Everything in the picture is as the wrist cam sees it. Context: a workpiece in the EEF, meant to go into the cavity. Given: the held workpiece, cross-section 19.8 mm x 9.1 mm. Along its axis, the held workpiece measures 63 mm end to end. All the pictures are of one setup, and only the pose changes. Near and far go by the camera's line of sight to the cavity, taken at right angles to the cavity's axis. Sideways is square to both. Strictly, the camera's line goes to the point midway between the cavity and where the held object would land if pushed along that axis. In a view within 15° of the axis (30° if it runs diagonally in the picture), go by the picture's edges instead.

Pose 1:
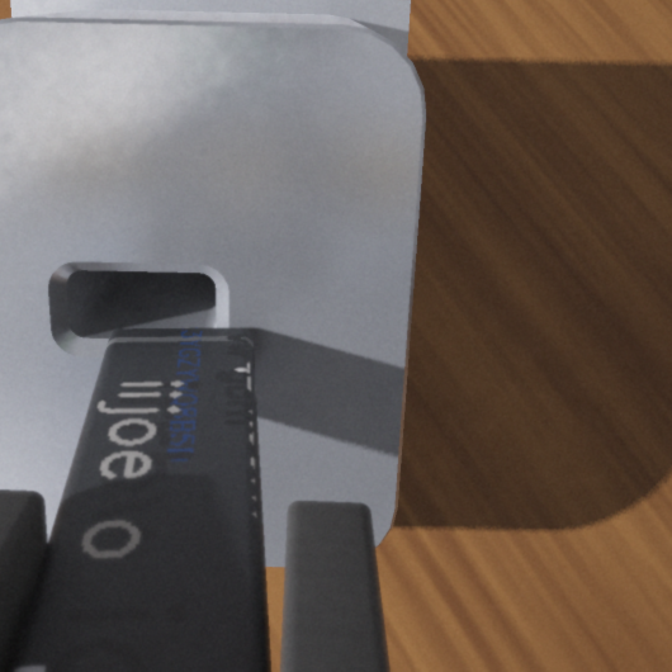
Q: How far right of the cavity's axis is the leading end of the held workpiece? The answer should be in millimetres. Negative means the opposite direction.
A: 7.8

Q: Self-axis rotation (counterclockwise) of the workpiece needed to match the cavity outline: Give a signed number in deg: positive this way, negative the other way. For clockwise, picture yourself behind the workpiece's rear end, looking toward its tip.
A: 0.0

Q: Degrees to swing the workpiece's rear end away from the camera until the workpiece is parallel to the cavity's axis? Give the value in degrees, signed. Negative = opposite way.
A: -2.1

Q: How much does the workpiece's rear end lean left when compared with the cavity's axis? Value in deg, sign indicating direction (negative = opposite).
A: -5.1

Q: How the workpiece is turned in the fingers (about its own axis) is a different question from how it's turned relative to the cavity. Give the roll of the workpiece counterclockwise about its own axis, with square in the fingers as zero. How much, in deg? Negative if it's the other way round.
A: -0.3

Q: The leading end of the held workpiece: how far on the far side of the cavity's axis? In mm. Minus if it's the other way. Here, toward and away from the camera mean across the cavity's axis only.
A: 3.7

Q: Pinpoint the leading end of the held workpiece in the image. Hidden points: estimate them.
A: (182, 356)

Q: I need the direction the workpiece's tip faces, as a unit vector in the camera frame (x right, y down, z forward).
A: [-0.07, -0.34, 0.94]

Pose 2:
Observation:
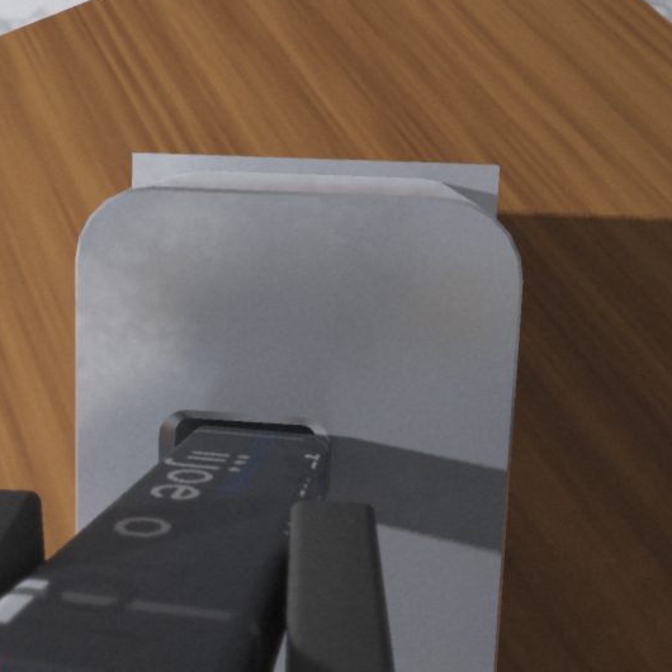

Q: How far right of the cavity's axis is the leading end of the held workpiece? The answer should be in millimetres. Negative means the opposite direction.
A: 2.5

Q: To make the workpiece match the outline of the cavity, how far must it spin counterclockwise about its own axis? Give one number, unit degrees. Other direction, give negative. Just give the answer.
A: 0.0

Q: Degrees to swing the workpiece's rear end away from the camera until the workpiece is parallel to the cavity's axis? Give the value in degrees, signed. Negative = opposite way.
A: 7.4

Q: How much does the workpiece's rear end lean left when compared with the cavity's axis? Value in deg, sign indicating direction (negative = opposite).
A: 6.0

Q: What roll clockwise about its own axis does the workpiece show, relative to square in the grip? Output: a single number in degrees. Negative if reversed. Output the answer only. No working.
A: 1.1

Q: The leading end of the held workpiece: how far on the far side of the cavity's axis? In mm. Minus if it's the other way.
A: -1.8

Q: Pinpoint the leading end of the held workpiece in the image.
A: (260, 462)

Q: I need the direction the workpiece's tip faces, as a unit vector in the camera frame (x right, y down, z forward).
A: [0.15, 0.04, 0.99]

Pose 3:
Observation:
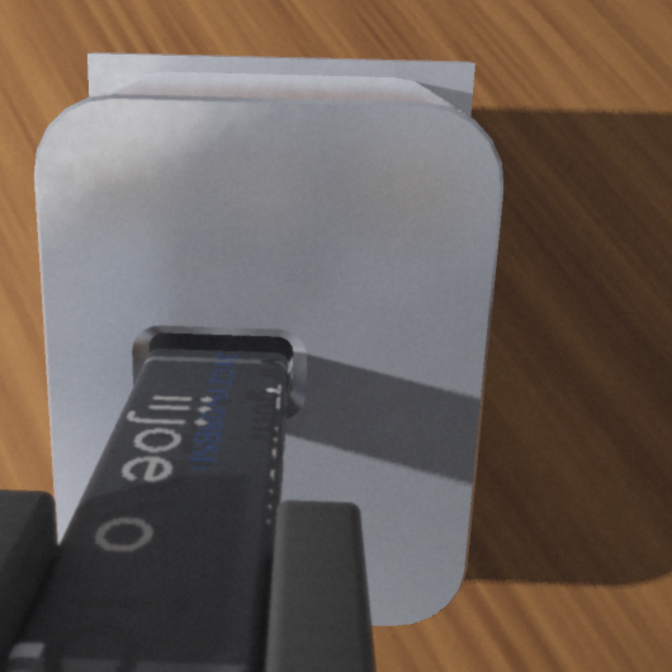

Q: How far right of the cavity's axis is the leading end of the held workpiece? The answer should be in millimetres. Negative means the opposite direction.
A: 0.0

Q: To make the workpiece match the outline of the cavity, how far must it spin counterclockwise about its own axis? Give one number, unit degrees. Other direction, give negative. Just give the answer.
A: 0.0

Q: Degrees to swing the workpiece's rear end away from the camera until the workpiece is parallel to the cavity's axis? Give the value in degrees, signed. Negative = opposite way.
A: 0.0

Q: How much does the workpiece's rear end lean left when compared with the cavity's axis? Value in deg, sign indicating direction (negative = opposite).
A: 0.0

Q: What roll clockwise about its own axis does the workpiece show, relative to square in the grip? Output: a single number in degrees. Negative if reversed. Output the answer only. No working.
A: 0.0

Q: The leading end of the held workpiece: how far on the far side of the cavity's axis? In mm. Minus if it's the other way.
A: 0.0

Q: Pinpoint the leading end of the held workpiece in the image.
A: (217, 379)

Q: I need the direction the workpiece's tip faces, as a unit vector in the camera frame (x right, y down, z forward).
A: [0.03, -0.26, 0.97]

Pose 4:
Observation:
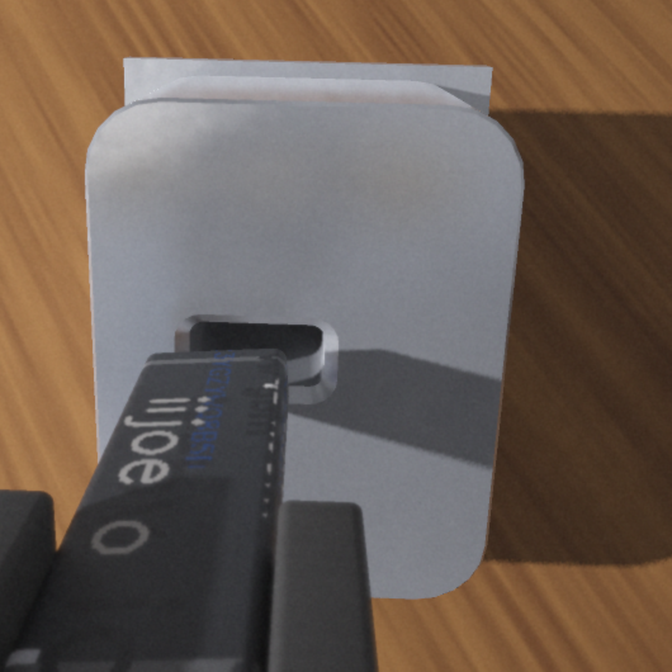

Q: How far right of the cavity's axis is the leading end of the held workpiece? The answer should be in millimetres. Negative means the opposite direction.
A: -4.9

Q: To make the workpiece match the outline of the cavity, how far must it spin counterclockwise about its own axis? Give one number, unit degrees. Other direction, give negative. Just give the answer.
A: -4.4

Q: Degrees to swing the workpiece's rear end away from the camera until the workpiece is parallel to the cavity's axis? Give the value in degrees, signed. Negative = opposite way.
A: 0.0

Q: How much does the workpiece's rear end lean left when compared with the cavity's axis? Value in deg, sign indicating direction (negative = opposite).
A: 0.0

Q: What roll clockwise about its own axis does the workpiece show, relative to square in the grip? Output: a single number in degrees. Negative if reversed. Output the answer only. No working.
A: -4.4

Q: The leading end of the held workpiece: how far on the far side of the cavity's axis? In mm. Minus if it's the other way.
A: -0.3

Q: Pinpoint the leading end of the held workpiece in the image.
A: (217, 379)

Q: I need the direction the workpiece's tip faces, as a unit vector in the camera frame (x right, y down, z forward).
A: [0.03, -0.26, 0.97]

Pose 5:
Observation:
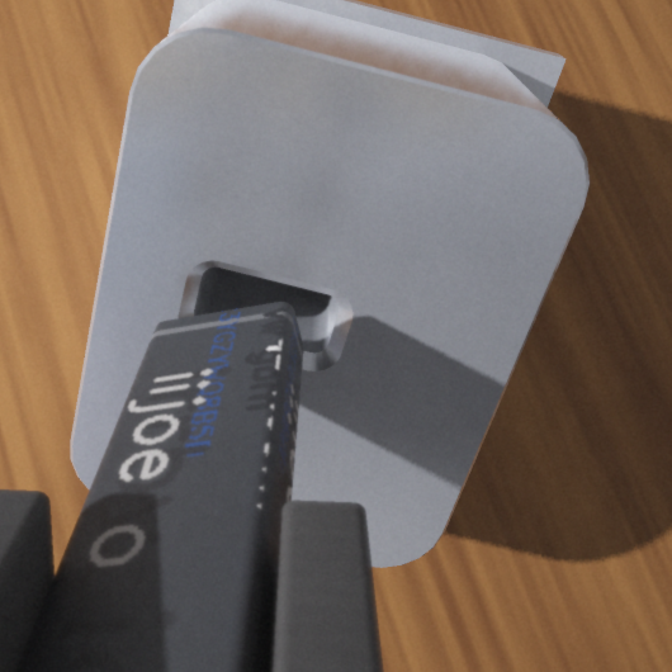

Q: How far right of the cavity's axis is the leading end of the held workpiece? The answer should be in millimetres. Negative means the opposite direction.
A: -4.3

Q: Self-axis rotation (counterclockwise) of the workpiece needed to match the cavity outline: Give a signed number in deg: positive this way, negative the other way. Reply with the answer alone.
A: -26.6

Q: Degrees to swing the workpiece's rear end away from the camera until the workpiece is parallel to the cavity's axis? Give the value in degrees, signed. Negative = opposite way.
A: -2.0

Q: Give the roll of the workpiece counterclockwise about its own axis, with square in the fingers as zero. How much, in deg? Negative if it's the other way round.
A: 13.9

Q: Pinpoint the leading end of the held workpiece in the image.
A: (229, 338)

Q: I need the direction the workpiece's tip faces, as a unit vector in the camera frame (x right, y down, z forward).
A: [0.06, -0.41, 0.91]

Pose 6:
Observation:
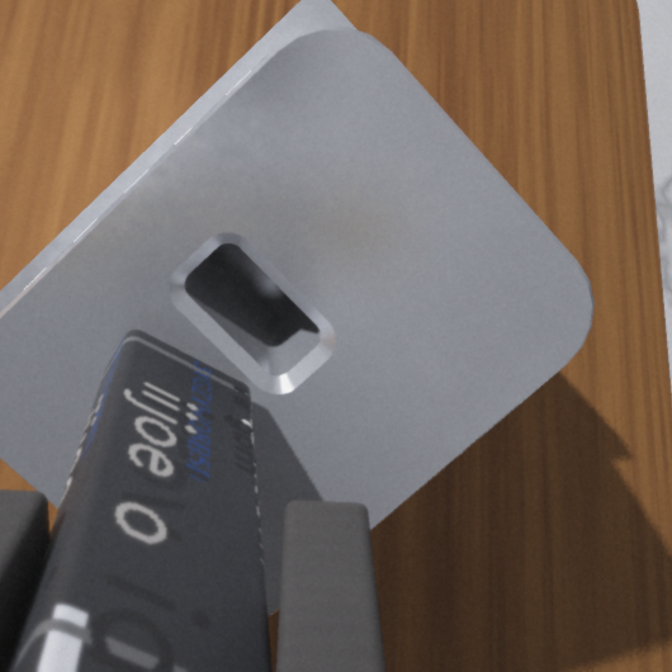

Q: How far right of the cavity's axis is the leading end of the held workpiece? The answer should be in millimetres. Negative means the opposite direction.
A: -9.2

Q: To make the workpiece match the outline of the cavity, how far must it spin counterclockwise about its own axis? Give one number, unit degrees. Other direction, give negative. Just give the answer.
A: -15.8

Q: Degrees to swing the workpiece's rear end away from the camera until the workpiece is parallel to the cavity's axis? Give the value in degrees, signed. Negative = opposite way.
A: -2.2

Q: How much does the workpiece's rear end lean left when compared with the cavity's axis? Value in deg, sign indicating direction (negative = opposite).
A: -3.1

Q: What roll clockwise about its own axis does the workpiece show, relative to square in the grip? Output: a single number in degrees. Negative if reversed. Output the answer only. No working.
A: 29.9

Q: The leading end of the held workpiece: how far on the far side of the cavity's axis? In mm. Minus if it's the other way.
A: 10.2

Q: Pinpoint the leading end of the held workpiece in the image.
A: (178, 383)

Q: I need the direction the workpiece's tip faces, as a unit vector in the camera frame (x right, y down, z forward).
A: [-0.08, -0.24, 0.97]

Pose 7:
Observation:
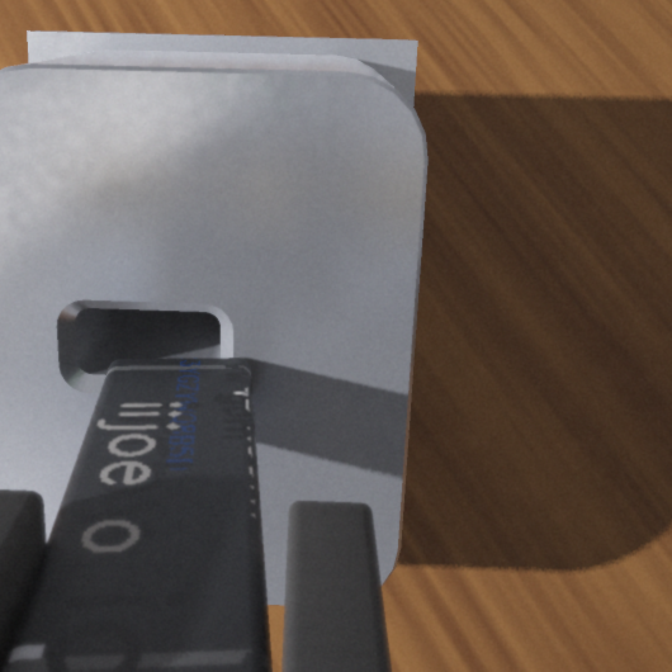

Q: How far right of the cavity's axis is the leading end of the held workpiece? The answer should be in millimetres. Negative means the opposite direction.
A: 6.7

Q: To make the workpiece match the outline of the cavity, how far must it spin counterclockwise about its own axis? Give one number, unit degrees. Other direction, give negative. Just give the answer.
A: 0.0

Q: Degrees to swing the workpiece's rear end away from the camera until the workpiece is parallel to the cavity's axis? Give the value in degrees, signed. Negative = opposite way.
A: 3.8

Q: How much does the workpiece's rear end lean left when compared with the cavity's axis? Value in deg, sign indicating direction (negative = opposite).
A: -4.9

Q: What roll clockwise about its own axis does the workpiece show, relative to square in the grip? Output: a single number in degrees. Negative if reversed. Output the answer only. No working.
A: -0.1

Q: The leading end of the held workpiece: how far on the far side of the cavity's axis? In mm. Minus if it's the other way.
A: 2.8

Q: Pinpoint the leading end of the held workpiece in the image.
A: (180, 387)

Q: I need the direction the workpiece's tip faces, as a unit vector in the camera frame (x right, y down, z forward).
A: [-0.08, -0.23, 0.97]
